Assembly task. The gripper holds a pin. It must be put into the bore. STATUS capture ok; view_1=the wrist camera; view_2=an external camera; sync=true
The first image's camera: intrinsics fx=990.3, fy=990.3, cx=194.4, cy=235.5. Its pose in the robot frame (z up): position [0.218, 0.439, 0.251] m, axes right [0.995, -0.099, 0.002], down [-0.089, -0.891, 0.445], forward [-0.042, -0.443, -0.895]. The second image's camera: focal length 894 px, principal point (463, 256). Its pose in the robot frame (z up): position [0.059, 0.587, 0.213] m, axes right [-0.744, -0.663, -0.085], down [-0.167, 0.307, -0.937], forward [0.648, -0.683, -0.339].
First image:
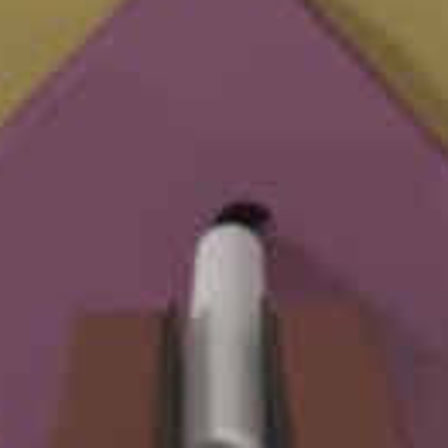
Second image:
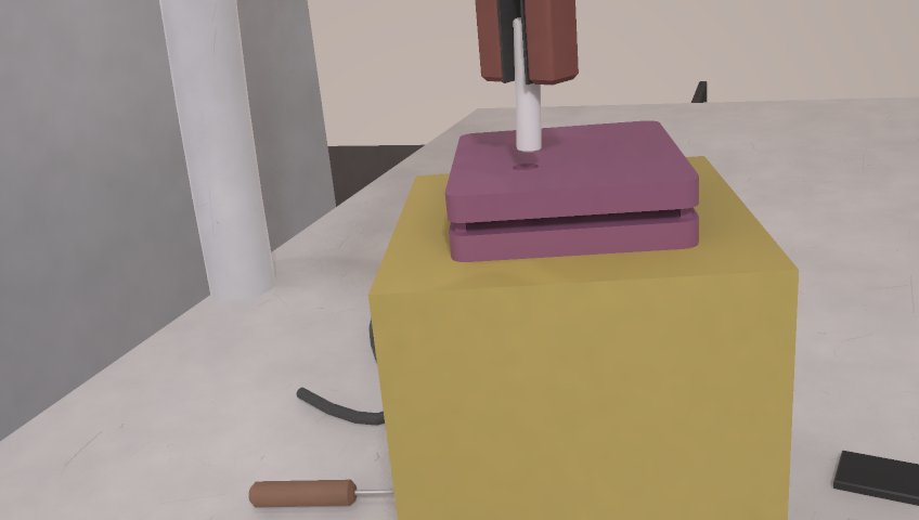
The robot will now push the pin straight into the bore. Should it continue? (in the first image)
No. Tilt the pin's tail end 3° right, pivoting on its leading end. Move the pin 2 mm right. Then guide it straight in.
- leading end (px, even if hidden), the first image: (229, 252)
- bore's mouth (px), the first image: (244, 230)
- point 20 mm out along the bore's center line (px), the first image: (253, 320)
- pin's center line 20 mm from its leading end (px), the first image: (225, 350)
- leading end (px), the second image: (529, 149)
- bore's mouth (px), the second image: (525, 166)
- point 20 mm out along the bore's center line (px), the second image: (521, 98)
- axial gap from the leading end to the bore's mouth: 5 mm
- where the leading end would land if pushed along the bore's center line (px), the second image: (530, 167)
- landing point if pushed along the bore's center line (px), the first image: (228, 231)
